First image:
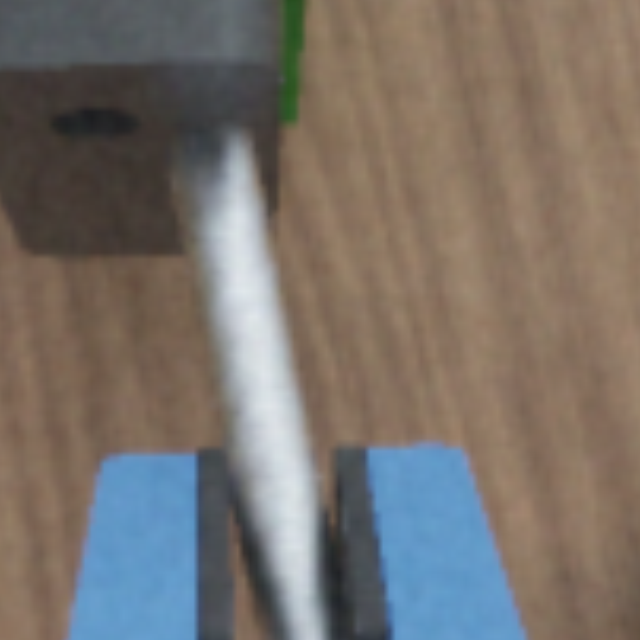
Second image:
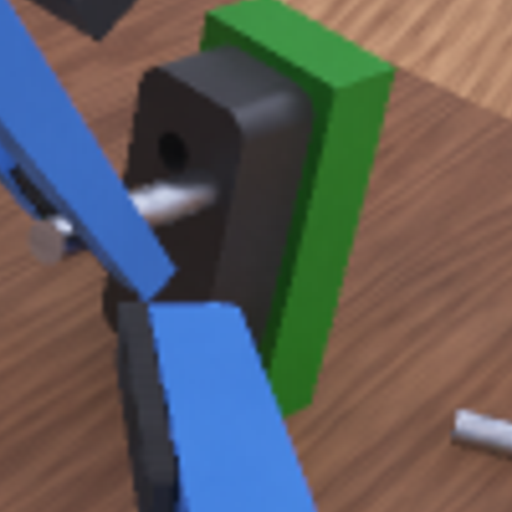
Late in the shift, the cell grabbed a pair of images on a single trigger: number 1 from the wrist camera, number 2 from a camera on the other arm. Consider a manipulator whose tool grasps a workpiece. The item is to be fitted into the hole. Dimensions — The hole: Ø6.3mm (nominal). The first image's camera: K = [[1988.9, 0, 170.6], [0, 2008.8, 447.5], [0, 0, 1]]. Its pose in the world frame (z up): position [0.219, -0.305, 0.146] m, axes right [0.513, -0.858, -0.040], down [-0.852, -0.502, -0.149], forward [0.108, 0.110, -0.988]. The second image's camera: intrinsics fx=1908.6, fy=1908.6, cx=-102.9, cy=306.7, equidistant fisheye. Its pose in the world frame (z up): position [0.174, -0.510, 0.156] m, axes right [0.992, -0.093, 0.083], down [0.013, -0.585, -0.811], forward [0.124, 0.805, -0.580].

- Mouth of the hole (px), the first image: (95, 123)
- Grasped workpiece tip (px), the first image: (208, 144)
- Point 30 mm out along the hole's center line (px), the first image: (104, 567)
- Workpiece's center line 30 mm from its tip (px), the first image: (290, 562)
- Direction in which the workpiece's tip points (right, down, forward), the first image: [-0.17, -0.93, 0.32]
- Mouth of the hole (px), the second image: (173, 152)
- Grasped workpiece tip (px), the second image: (201, 188)
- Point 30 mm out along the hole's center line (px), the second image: (21, 206)
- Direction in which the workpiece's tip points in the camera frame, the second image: [0.66, -0.23, 0.71]
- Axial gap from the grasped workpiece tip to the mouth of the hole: 1 mm
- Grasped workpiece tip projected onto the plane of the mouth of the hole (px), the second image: (206, 186)
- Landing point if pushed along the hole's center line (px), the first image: (207, 128)

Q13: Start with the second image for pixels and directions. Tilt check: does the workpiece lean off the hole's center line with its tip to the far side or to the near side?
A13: Far side

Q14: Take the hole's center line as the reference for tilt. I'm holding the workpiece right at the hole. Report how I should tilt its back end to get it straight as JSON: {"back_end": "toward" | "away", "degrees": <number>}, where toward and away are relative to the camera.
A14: {"back_end": "away", "degrees": 13}

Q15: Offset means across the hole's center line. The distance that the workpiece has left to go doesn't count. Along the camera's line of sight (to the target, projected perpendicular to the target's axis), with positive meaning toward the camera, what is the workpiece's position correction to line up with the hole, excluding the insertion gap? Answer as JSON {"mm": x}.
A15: {"mm": -4}

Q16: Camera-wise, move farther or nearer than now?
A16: Farther

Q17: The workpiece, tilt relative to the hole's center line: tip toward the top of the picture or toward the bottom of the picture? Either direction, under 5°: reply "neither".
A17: neither

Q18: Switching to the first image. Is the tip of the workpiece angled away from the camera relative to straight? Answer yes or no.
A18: yes

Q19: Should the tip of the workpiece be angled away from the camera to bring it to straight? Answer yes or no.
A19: no

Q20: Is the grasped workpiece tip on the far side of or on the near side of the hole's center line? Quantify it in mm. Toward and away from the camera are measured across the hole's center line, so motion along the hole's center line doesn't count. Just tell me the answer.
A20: Far side, 2 mm

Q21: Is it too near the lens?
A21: No
